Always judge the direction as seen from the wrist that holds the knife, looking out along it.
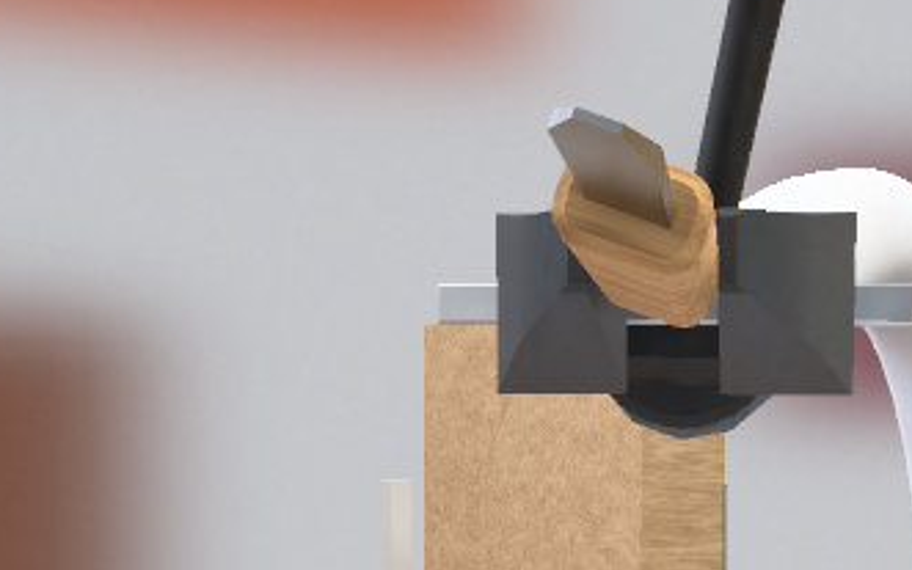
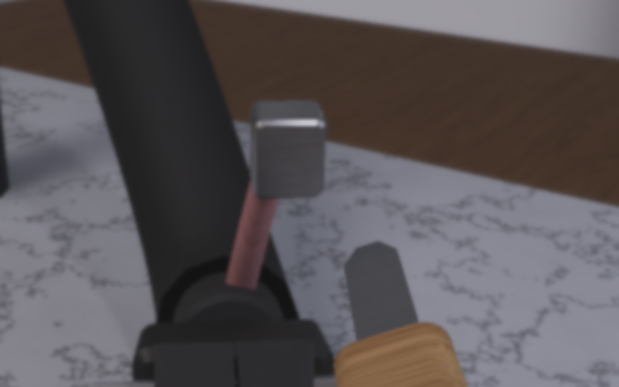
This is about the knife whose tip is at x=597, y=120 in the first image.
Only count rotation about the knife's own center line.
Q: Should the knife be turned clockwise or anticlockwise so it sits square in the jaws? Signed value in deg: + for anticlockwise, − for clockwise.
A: -19

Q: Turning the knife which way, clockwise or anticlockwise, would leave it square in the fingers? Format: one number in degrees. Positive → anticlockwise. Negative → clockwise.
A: -19
